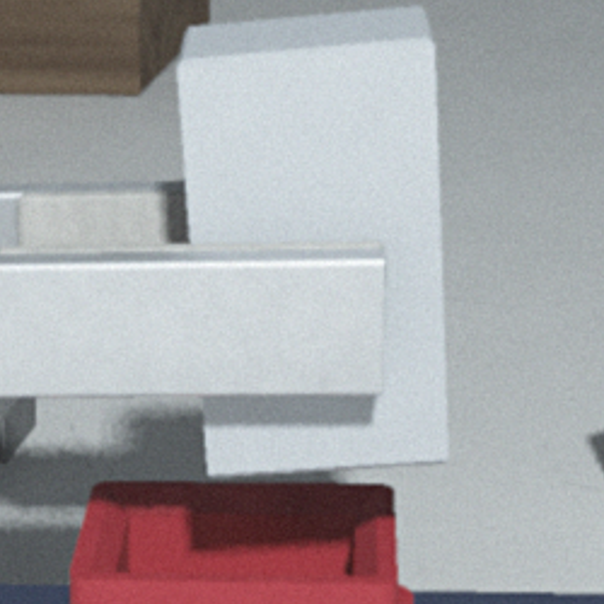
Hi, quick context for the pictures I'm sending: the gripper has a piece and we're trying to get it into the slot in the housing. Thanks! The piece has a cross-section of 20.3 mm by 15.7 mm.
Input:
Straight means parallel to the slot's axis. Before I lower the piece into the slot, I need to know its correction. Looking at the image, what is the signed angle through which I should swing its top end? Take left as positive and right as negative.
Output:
-3.7°

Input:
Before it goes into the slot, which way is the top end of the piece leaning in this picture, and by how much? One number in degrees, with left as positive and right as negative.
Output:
3.7°

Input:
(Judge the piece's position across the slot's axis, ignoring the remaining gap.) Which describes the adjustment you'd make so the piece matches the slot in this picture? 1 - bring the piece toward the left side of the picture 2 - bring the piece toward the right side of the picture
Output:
1
